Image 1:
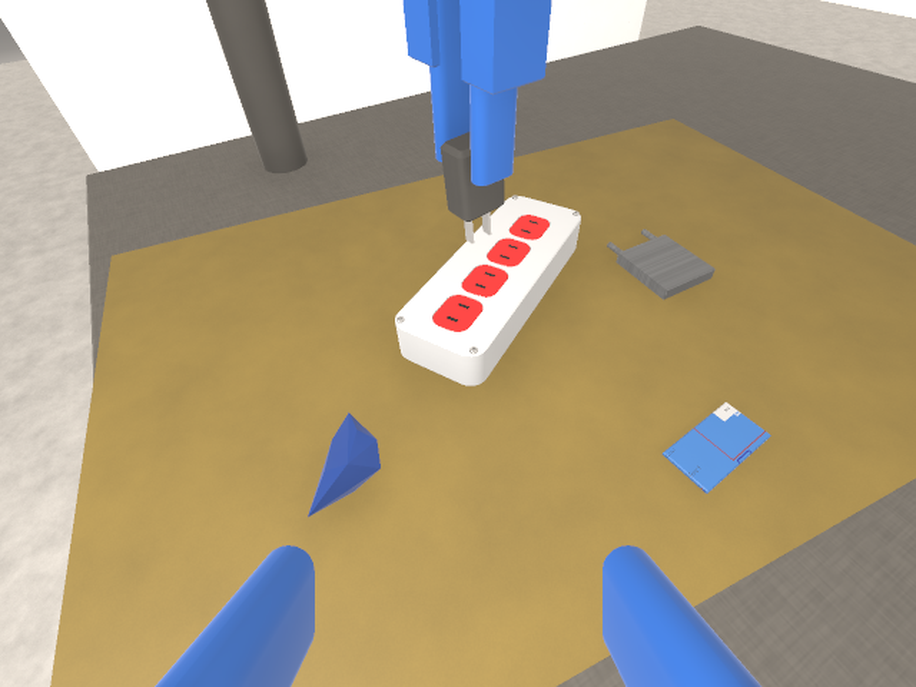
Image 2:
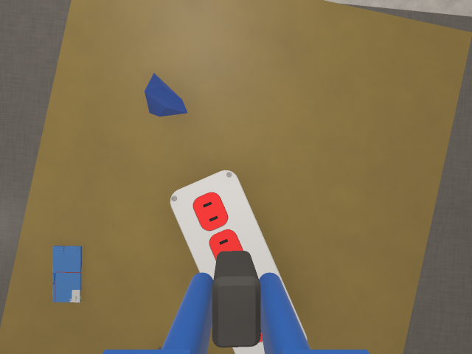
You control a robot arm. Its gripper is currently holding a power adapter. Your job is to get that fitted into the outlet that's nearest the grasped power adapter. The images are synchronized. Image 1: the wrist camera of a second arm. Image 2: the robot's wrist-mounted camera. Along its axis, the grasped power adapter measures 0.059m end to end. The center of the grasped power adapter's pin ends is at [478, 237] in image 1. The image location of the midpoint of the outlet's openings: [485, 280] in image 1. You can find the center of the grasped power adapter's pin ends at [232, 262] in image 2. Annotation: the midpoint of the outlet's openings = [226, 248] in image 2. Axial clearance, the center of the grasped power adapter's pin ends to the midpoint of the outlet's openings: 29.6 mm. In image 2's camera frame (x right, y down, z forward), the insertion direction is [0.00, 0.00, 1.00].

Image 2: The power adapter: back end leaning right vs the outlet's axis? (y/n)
Yes
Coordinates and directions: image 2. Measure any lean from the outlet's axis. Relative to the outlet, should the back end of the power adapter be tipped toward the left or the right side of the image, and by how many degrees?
Toward the left side, 2 degrees
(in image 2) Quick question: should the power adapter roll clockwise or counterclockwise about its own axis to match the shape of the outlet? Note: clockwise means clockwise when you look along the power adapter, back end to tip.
Counterclockwise
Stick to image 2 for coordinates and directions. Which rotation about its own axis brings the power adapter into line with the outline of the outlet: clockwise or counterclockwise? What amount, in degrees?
Counterclockwise, 24°
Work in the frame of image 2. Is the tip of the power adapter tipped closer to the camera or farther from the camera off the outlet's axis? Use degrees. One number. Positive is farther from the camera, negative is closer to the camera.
3
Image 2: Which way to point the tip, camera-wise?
Toward the camera.
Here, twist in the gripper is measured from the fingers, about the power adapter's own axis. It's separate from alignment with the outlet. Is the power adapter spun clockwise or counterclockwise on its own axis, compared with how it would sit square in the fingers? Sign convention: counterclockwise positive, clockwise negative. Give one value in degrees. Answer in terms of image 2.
0
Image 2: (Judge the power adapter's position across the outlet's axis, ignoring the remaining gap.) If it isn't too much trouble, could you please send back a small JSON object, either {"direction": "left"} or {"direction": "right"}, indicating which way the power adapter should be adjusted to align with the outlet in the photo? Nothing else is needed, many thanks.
{"direction": "left"}
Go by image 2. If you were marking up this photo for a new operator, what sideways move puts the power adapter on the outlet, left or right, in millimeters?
Left, 5 mm
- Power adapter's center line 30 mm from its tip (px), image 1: [475, 191]
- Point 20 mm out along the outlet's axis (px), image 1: [485, 254]
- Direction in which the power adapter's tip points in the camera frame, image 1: [0.09, 0.69, 0.72]
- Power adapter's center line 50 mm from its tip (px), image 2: [235, 303]
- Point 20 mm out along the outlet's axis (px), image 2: [225, 258]
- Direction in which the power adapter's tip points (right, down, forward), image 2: [-0.04, 0.04, 1.00]
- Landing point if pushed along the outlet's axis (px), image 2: [233, 248]
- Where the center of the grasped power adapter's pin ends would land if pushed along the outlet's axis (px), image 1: [478, 276]
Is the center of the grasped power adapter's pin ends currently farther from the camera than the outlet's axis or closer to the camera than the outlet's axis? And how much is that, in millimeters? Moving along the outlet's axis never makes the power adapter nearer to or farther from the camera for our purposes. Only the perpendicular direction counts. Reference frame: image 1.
Farther, 4 mm
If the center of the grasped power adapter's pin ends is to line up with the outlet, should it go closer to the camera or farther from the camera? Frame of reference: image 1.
Closer
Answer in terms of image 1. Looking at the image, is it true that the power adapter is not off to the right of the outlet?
Yes
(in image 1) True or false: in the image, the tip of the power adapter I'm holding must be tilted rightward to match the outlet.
False
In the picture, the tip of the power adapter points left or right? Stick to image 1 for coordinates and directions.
right
